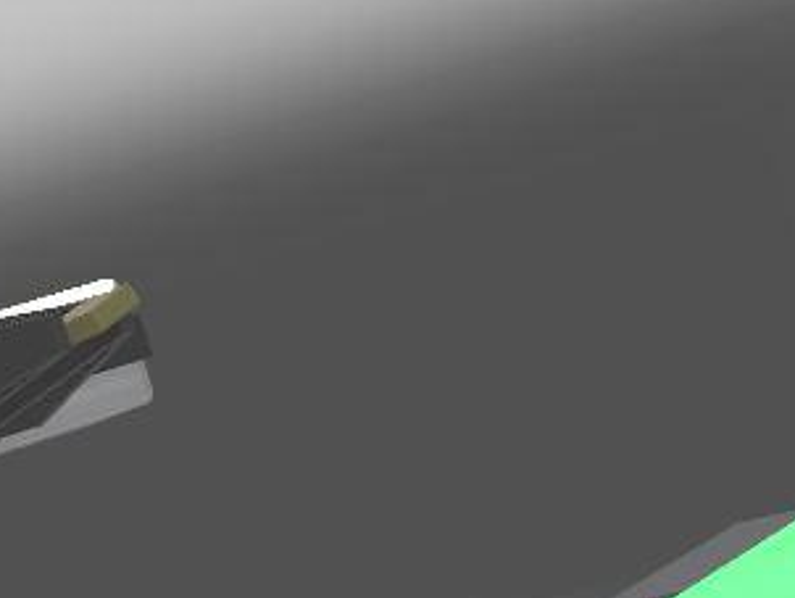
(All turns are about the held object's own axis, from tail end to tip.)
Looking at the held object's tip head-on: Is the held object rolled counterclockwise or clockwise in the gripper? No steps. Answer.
Counterclockwise
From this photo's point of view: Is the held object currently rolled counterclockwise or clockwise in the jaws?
Counterclockwise
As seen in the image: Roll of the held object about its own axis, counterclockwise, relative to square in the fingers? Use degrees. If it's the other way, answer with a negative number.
19
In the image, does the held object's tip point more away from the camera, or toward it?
Toward
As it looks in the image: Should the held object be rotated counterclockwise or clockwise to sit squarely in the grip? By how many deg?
Clockwise, 19°
